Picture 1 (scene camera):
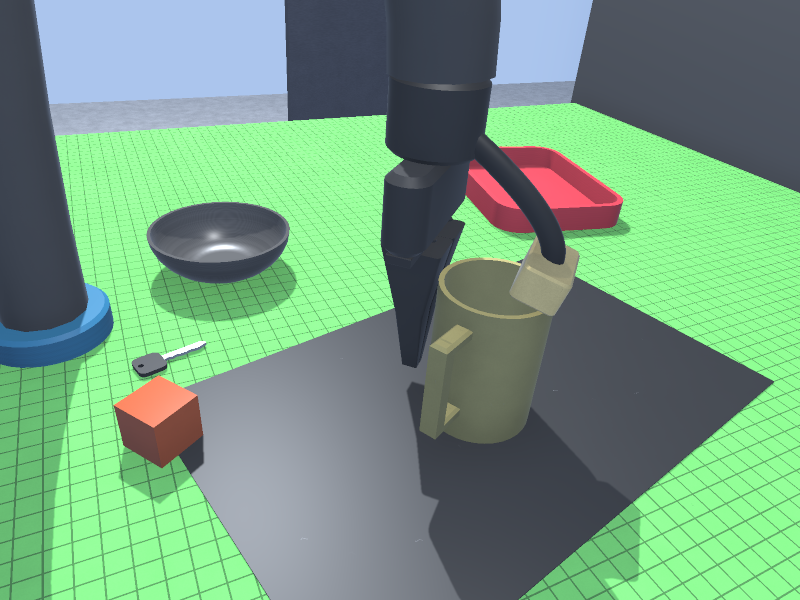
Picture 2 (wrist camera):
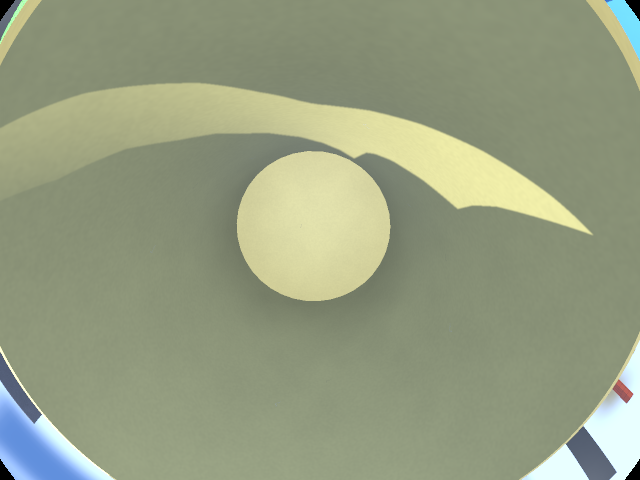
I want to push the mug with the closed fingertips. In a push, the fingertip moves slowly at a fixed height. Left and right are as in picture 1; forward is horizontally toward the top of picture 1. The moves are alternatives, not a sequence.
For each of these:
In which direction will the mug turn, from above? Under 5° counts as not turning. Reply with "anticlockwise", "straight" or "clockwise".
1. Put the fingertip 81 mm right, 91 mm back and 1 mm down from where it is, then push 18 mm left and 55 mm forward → anticlockwise
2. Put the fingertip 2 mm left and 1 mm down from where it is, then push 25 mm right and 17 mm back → straight
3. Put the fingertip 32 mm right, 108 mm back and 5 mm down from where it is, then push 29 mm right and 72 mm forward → anticlockwise
